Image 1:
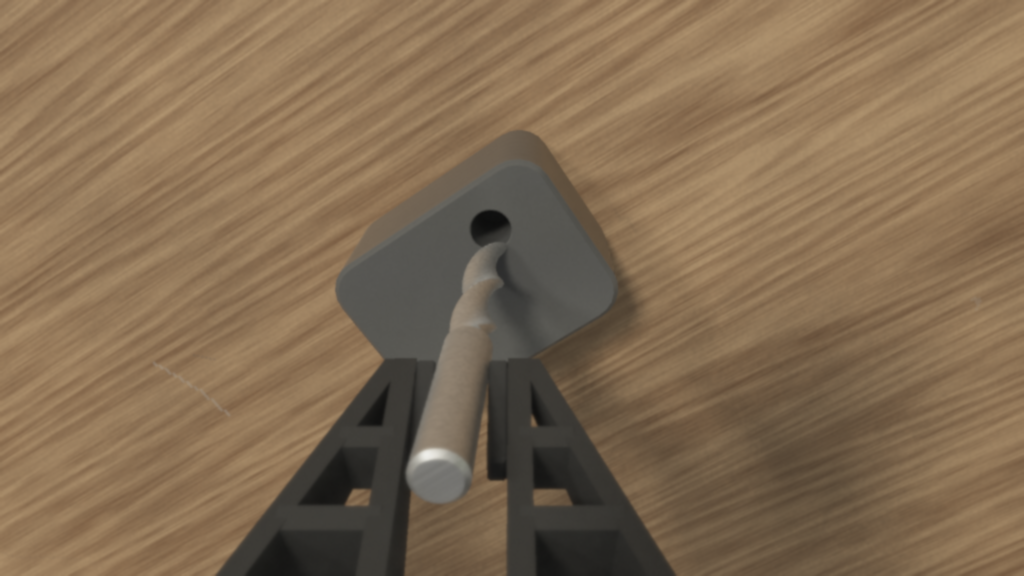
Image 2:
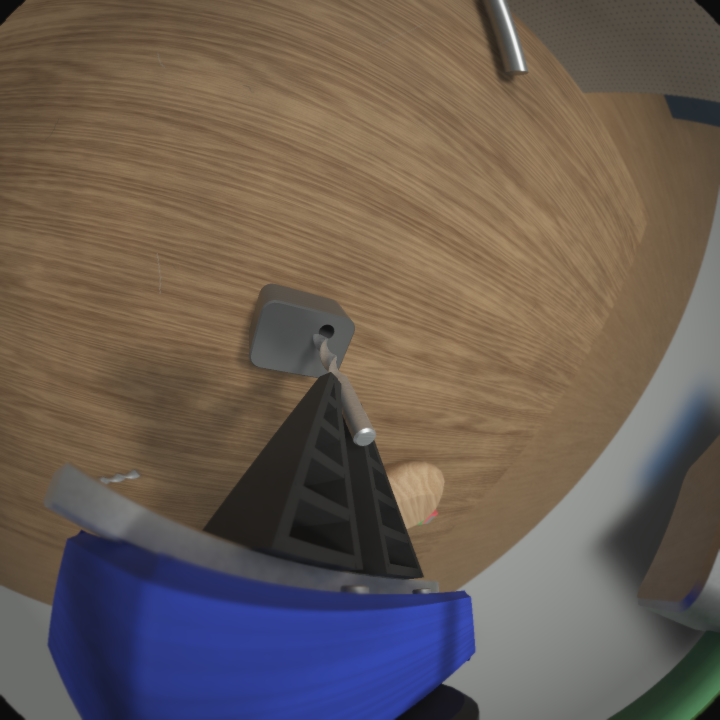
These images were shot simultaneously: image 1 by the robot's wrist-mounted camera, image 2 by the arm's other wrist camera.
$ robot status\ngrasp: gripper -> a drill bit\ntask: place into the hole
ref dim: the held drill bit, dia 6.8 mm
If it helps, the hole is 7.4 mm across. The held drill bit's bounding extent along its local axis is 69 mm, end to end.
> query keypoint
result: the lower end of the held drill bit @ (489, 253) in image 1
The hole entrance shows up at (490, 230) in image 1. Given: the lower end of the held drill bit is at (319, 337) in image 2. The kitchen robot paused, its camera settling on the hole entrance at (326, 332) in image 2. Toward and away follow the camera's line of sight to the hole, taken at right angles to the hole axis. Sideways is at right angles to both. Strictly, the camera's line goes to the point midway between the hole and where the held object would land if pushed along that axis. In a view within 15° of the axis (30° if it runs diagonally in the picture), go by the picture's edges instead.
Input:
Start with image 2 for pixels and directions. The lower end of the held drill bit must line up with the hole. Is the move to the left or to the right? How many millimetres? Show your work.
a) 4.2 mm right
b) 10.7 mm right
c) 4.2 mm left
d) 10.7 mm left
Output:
Leading end at (319, 337), hole at (326, 332)
Gap along the axis ≈ 0.2 mm
Pushed straight in, it lands at (319, 337)
Its miss has a component of 8.9 px to the left
Scale that way ≈ 2.14 px/mm
Offset = 8.9 / 2.14 = 4.2 mm
=> a
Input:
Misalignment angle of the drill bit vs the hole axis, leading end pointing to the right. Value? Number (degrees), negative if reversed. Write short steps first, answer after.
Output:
Leading end at (319, 337)
50 mm back along its center line: (348, 401)
If it were straight, that would be at (351, 403)
The difference has a component of 1.7 px to the left
At about 3.01 px/mm, that's 1.7 / 3.01 = 0.6 mm
Its rear end leans asin(0.6 / 50) = 1° that way, so its leading end points to the right
=> 1
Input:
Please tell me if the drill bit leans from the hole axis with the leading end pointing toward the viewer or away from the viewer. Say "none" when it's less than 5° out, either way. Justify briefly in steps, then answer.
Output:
Leading end at (319, 337)
50 mm back along its center line: (348, 401)
If it were straight, that would be at (351, 403)
The difference has a component of 3.1 px toward the viewer
At about 2.24 px/mm, that's 3.1 / 2.24 = 1.4 mm
Its rear end leans asin(1.4 / 50) = 2° that way, so its leading end points away from the viewer
=> none
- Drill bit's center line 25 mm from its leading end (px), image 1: (477, 308)
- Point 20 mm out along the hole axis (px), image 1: (484, 269)
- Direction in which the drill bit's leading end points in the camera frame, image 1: [0.05, -0.38, 0.92]
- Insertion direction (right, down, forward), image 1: [0.02, -0.37, 0.93]
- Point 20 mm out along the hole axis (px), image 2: (337, 352)
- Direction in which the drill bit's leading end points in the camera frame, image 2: [-0.30, -0.48, 0.82]
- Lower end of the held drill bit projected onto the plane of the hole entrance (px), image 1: (489, 252)
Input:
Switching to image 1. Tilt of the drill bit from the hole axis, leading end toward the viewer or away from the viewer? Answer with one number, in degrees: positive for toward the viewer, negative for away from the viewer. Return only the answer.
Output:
1
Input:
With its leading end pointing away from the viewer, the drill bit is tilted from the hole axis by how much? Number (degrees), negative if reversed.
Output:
-1
